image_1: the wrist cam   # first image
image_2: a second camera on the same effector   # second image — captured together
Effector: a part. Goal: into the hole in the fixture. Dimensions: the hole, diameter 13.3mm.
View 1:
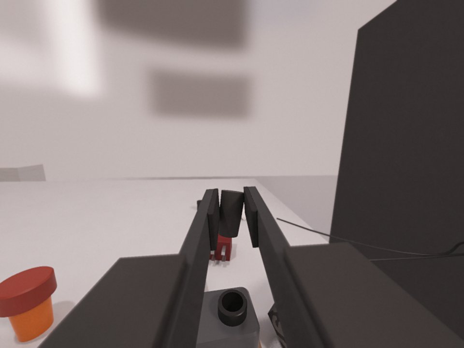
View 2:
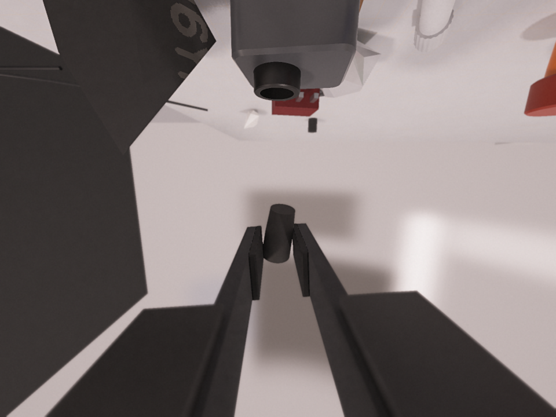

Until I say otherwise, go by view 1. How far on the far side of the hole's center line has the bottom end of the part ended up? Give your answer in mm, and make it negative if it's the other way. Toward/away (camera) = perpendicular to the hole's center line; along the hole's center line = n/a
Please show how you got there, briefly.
View 1: leading end at [228, 234], hole at [232, 301]
View 2: leading end at [282, 208], hole at [276, 94]
Let g be the gap along the axis, d the offset away from view 1's camera, and s the offset to the right in view 1
s ≈ -3.2 mm
In view 1 it looks 29.8 mm out along the axis: 0.67 g + 0.74 d + 0.01 s = 29.8
In view 2 it looks 43.3 mm out along the axis: 0.95 g + 0.3 d - 0.01 s = 43.3
Solving: g = 46.0 mm, d = -1.3 mm
Final answer: -1.3
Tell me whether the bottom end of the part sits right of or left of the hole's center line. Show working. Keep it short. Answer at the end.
Leading end at [228, 234], hole at [232, 301]
Gap along the axis ≈ 45.7 mm
Pushed straight in, it lands at [227, 303]
Its miss has a component of 5.2 px left
Scale that way ≈ 1.64 px/mm
Offset = 5.2 / 1.64 = 3.2 mm
Final answer: Left
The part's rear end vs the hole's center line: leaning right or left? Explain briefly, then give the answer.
Leading end at [228, 234]
20 mm back along its center line: [232, 198]
If it were straight, that would be at [228, 200]
The difference has a component of 4.0 px right
At about 1.83 px/mm, that's 4.0 / 1.83 = 2.2 mm
Its rear end leans asin(2.2 / 20) = 6° that way, so its leading end points left
Final answer: Right
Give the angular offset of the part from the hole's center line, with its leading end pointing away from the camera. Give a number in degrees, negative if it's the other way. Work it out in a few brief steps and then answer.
If it were straight, the part would be seen about 59° from end-on
It's seen about 72° from end-on
Its rear end leans 72 - 59 = 13° farther from the camera, so its leading end points closer to the camera
Final answer: -13
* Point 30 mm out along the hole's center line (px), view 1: [233, 258]
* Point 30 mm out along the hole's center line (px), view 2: [275, 171]
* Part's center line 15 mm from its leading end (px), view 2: [278, 238]
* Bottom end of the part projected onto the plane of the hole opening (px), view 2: [285, 93]
